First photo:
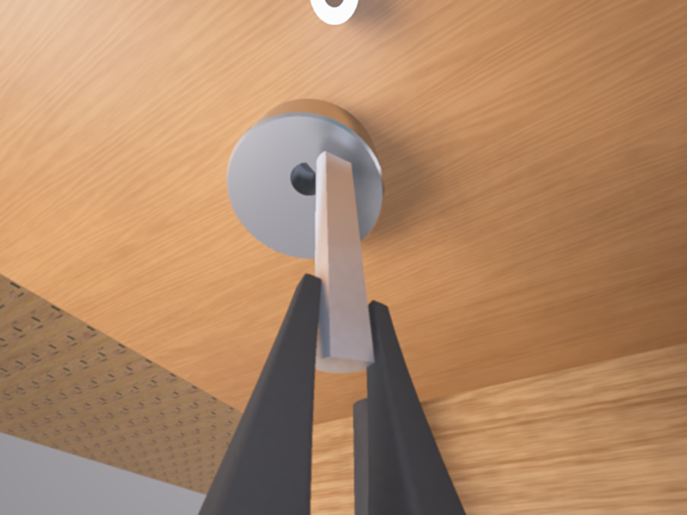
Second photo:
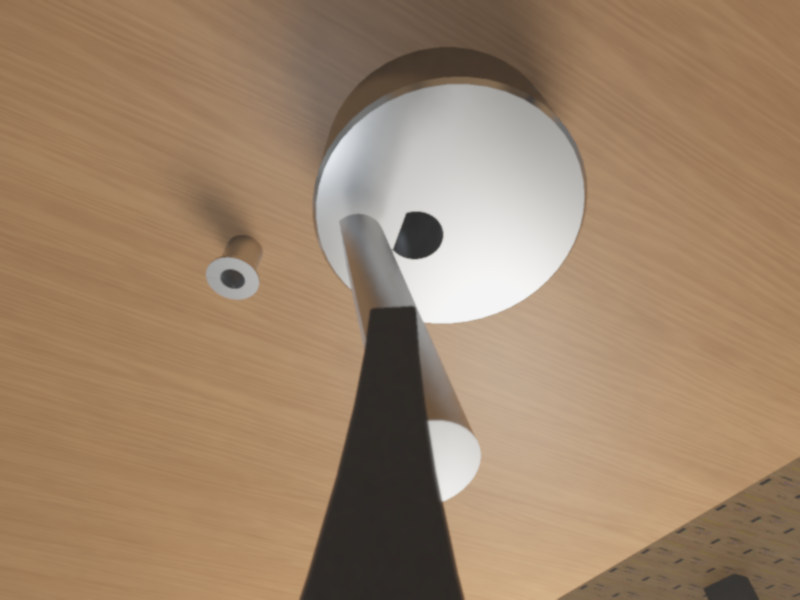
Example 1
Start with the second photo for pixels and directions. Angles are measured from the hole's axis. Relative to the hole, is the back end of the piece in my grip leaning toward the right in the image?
Yes
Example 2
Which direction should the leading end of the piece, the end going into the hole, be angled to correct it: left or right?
right
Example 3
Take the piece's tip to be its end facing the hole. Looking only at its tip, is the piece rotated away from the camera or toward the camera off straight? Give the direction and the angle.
Away from the camera, 11.1°
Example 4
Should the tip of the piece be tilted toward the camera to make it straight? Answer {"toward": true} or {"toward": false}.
{"toward": true}
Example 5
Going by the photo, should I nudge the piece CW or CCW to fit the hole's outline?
Nudge it 22.2° CW.
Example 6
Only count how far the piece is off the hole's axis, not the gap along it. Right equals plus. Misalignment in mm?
-21 mm
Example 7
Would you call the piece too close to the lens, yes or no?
Yes
